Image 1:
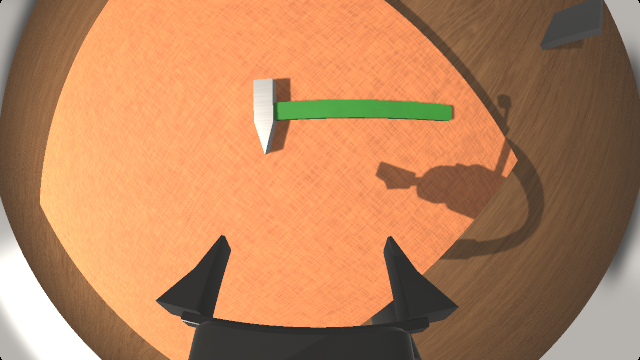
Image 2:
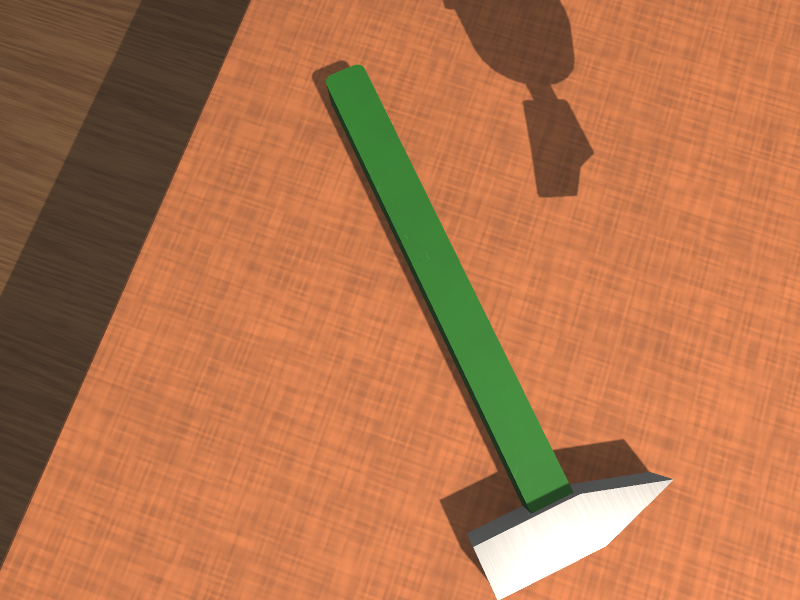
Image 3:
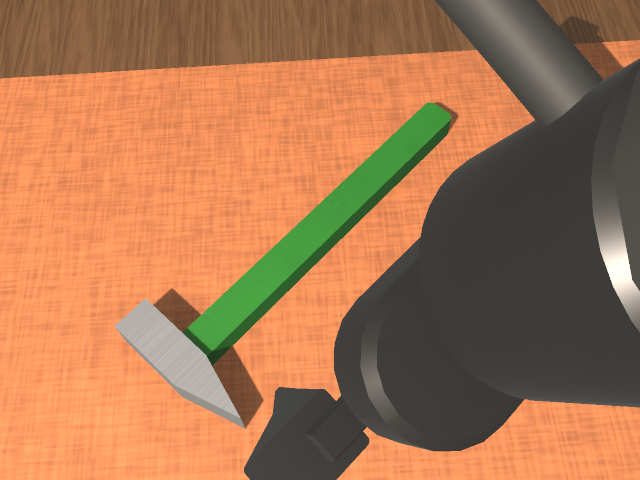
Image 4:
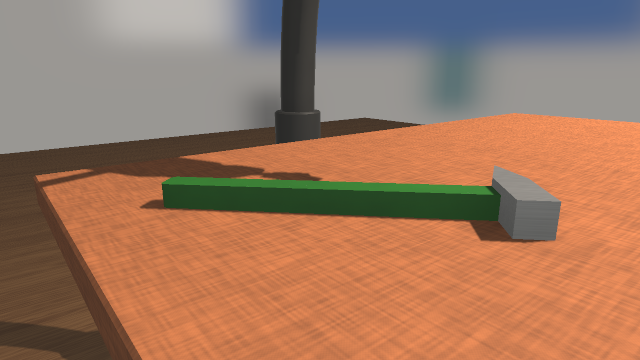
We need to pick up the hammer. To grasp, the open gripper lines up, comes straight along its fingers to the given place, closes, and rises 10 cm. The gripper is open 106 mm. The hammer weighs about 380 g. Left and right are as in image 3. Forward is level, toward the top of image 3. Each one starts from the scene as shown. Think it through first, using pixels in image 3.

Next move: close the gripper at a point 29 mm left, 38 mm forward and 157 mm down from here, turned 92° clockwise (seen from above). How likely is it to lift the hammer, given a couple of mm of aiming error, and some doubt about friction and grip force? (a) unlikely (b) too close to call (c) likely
Open fingertips: (265, 292) and (389, 413)
Their height above the table: 6 mm
Way in: a finger hits the hammer at (247, 298).
Answer: a

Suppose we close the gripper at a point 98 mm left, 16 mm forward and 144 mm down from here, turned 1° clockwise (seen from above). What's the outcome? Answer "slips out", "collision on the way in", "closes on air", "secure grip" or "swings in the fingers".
Open fingertips: (128, 448) and (271, 319)
Their height above the table: 18 mm
Way in: clear.
The fingers overlap it by 10 mm from their tips.
Width at the pads: 22 mm
Once gripped, the pads press on it about 10° from head-on.
Weight: about 380 g
Center of mass: (200, 338)
The pads can hold that.
Answer: secure grip

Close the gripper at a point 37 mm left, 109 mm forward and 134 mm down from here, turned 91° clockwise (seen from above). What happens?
Open fingertips: (252, 178) and (372, 283)
Their height above the table: 28 mm
Way in: clear.
Between the pads: nothing. They close 8 mm short of it.
Answer: The fingers miss it, and close on air.

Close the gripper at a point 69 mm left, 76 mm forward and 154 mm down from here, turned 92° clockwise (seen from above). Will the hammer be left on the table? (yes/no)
Open fingertips: (204, 237) and (318, 348)
Their height above the table: 9 mm
Way in: clear.
The fingers overlap it by 14 mm from their tips.
Width at the pads: 22 mm
Once gripped, the pads press on it head-on.
Weight: about 380 g
Center of mass: (200, 338)
The pads can hold that.
Answer: no

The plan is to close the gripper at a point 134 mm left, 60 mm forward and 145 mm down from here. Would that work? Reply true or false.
Open fingertips: (77, 371) and (214, 253)
Their height above the table: 17 mm
Way in: clear.
The fingers overlap it by 12 mm from their tips.
Width at the pads: 24 mm
Once gripped, the pads press on it head-on.
Weight: about 380 g
Center of mass: (200, 338)
The pads can hold that.
Answer: true

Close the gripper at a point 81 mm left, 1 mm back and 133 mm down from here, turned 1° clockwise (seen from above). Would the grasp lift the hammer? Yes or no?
Open fingertips: (150, 475) and (297, 338)
Their height above the table: 29 mm
Way in: clear.
Between the pads: nothing. They close 2 mm short of it.
Answer: No
